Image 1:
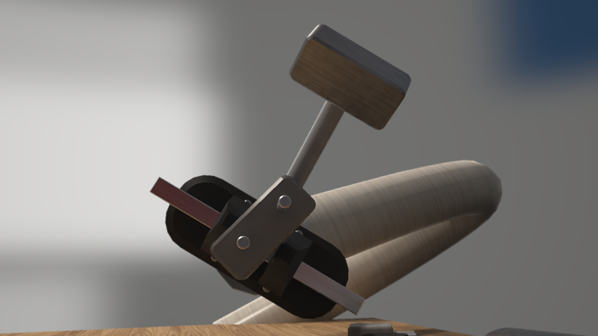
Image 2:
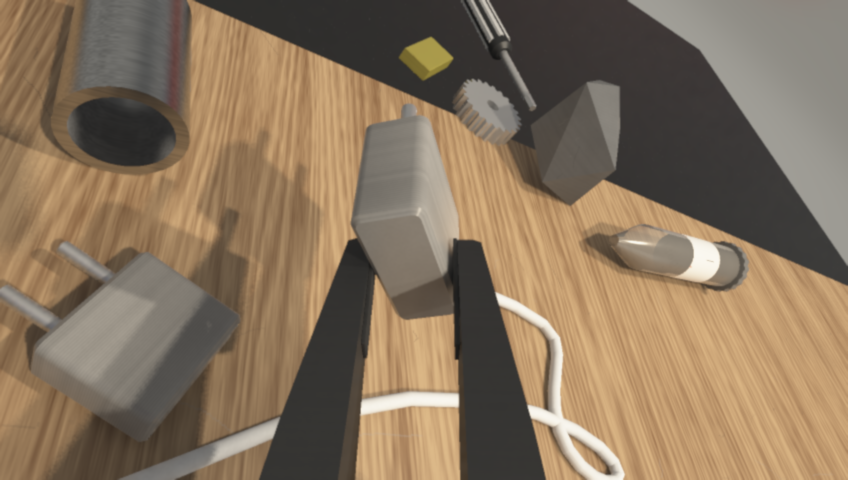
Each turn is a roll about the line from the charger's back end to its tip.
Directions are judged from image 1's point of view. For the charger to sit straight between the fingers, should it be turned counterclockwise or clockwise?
counterclockwise
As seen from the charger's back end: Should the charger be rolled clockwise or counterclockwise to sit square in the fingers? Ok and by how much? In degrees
clockwise, 14.5 deg
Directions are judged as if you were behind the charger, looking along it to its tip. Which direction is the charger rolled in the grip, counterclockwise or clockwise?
counterclockwise
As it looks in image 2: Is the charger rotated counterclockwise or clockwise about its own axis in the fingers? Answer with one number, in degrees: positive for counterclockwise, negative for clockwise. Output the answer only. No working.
14.5
